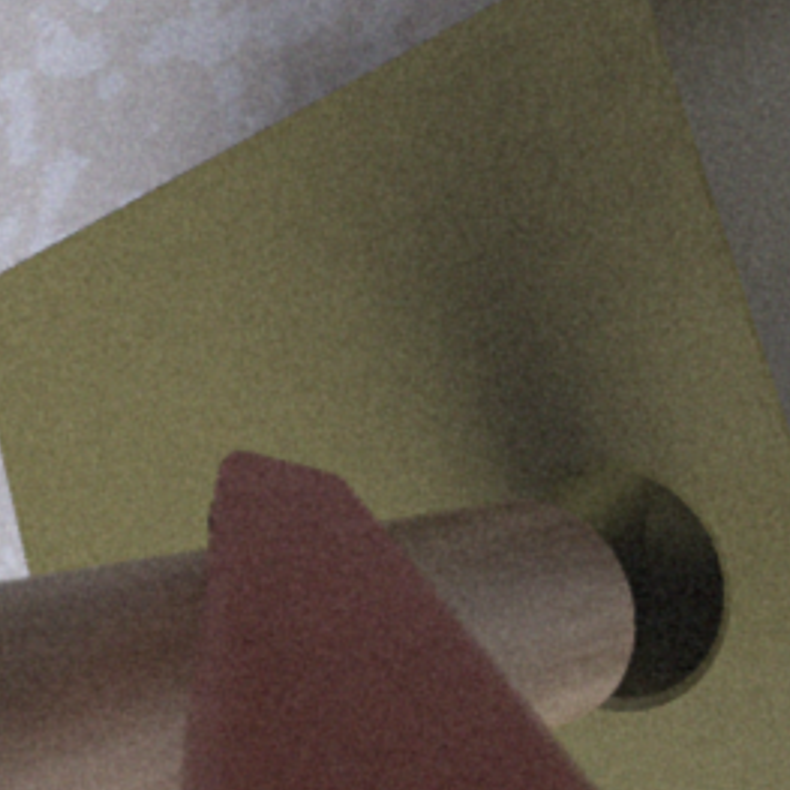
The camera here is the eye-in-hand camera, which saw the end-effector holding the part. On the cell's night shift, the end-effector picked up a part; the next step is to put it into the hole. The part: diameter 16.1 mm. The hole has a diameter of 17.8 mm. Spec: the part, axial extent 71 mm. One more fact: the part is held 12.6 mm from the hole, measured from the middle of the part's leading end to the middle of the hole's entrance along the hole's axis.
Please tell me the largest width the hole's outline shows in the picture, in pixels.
236
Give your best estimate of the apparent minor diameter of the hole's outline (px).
206
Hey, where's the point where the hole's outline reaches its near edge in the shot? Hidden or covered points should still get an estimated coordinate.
(712, 557)
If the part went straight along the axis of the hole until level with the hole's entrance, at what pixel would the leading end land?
(612, 589)
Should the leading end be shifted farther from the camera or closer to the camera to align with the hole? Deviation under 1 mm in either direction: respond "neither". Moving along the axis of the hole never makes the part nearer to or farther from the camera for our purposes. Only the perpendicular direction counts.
neither
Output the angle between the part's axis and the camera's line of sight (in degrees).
31
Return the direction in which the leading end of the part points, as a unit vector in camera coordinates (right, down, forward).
[0.68, -0.03, 0.73]
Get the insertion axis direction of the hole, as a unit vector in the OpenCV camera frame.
[0.68, -0.03, 0.73]
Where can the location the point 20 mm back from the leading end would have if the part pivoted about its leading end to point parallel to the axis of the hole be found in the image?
(364, 654)
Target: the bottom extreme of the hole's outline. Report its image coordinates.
(642, 698)
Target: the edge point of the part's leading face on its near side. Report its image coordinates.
(628, 586)
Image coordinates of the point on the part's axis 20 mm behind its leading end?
(364, 654)
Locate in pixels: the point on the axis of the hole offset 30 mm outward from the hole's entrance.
(382, 641)
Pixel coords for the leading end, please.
(529, 611)
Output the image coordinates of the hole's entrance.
(607, 584)
